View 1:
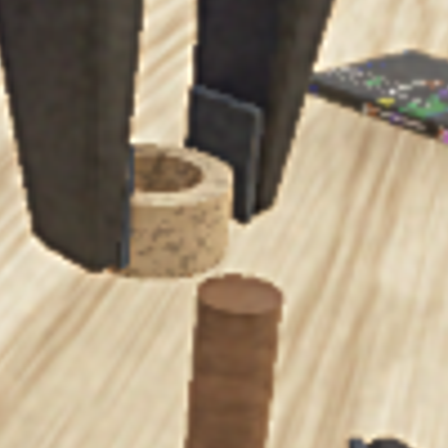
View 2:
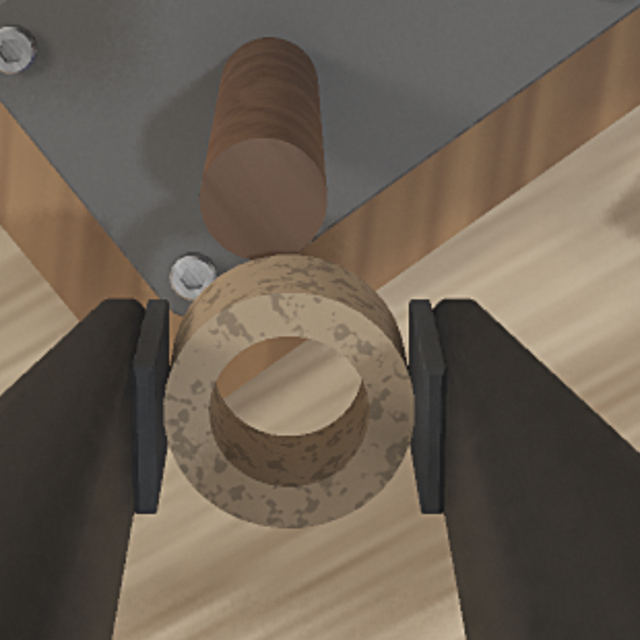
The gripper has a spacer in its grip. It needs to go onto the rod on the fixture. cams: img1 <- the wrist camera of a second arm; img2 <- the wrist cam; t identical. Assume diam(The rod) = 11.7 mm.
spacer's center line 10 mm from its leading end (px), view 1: x=154, y=179
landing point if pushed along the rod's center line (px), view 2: x=288, y=358
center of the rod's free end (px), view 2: x=263, y=200
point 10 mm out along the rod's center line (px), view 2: x=261, y=232
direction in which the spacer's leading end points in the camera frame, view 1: [-0.04, 0.89, 0.46]
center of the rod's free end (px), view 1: x=240, y=293
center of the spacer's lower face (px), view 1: x=149, y=245
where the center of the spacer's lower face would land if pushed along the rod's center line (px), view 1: x=149, y=257
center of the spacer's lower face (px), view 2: x=288, y=366
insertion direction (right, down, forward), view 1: [-0.04, 0.89, 0.45]
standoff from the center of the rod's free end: 1.9 mm

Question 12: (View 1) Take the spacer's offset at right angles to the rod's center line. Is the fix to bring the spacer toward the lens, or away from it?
Toward the lens, 8.9 mm.
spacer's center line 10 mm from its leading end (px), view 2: x=289, y=407

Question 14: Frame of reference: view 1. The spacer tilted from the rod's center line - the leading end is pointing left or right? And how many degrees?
0°
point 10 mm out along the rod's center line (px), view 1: x=246, y=225

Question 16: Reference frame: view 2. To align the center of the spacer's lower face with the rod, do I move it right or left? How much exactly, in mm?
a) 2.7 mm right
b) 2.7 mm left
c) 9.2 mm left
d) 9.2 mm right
b

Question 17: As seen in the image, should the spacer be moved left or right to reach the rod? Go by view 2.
Left

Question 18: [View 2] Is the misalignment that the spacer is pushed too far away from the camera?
Yes

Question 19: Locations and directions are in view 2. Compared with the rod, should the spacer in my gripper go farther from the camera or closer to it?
It should go closer to the camera.

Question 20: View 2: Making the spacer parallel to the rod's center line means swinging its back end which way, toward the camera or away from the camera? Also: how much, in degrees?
away, 1°

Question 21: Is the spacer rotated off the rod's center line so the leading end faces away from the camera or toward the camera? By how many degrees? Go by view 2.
away, 1°
